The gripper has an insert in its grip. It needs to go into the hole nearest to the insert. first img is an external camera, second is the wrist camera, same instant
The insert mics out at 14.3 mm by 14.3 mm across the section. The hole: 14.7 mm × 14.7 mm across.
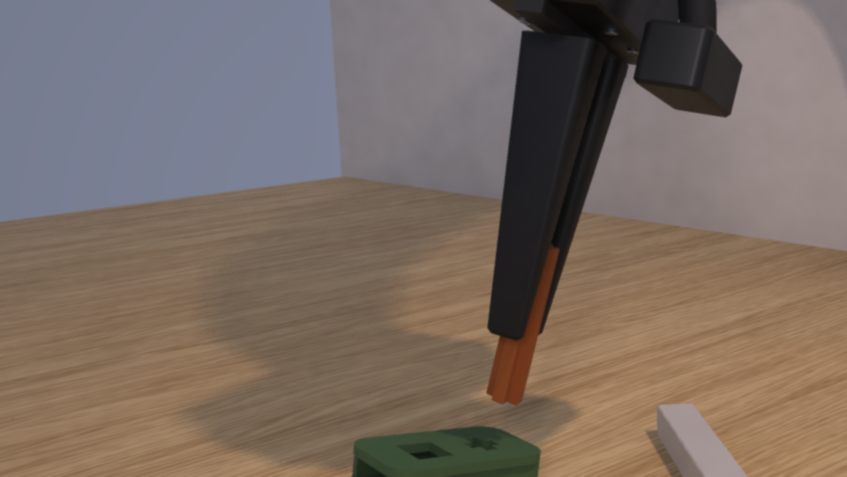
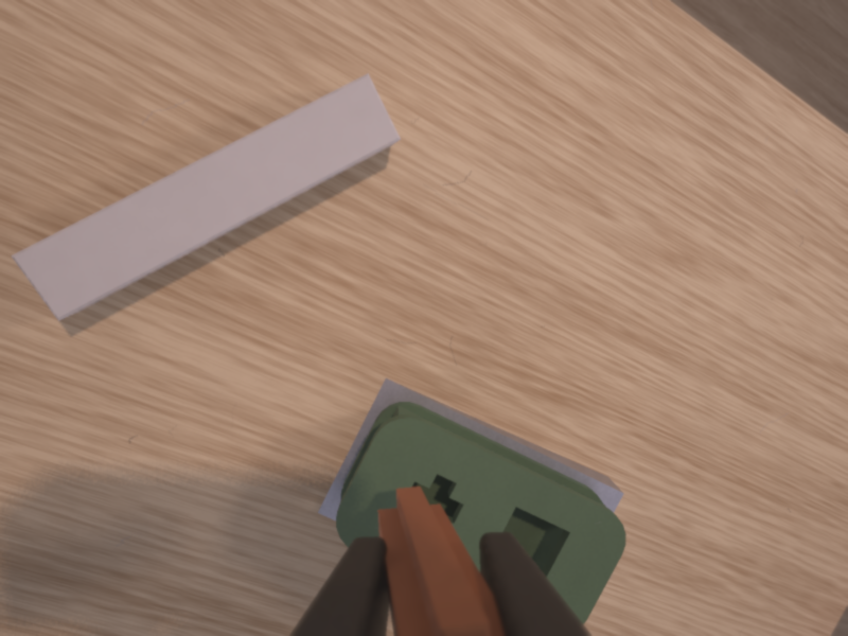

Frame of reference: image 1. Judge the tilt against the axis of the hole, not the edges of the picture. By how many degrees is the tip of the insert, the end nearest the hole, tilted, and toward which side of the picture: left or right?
7° to the left
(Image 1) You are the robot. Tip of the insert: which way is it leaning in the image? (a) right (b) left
b
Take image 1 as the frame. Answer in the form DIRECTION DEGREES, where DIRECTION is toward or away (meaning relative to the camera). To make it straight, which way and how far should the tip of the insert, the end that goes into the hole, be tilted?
toward 7
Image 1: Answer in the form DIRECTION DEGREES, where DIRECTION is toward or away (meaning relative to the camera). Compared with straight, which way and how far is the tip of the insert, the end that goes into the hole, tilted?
away 7
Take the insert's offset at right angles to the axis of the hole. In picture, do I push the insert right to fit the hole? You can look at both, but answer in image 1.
No
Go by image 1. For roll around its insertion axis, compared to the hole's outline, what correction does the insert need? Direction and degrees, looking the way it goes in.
Clockwise 29°
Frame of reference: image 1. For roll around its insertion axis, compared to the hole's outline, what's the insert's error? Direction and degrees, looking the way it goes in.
Counterclockwise 29°
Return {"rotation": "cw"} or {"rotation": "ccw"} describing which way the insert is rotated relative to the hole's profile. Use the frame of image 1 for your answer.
{"rotation": "ccw"}
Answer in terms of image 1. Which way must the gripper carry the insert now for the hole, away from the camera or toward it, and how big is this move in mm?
Toward the camera, 4.9 mm.
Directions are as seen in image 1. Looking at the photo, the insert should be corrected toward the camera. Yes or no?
Yes
